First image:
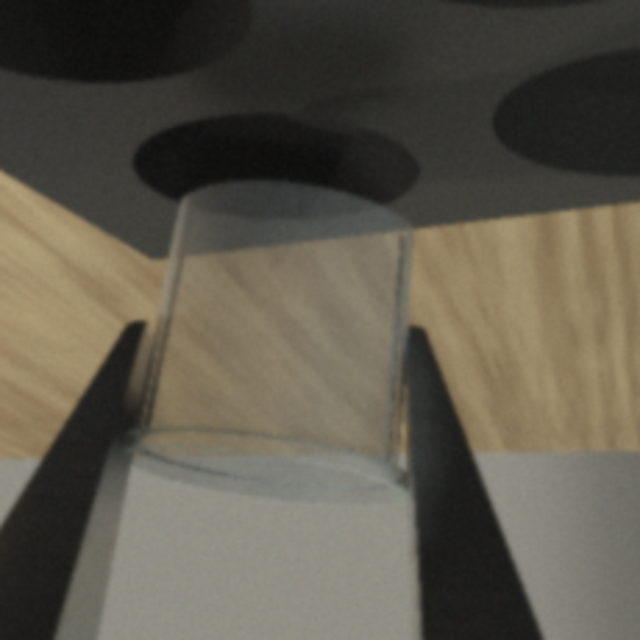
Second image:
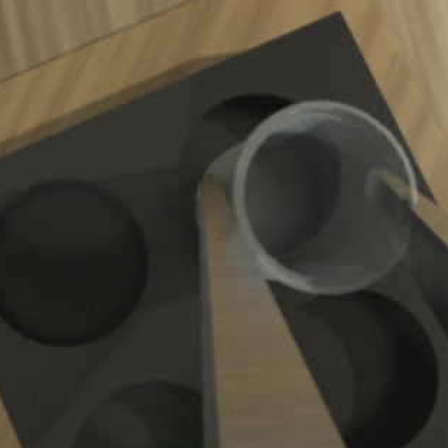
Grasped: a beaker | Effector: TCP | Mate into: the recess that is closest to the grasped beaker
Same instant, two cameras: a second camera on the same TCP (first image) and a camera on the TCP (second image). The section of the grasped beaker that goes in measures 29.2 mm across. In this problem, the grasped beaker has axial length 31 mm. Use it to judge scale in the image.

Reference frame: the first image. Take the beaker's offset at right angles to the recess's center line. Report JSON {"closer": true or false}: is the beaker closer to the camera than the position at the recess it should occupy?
{"closer": true}
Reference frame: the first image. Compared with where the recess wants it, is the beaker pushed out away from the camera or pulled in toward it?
Pulled in
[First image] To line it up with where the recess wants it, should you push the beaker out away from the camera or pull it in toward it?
Push out
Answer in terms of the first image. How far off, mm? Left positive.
-2.9 mm
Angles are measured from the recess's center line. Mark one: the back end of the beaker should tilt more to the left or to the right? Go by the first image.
right
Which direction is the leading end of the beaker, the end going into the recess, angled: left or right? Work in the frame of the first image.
right
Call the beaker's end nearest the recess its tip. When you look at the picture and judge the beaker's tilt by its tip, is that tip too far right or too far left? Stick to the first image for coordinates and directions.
The tip is too far right.
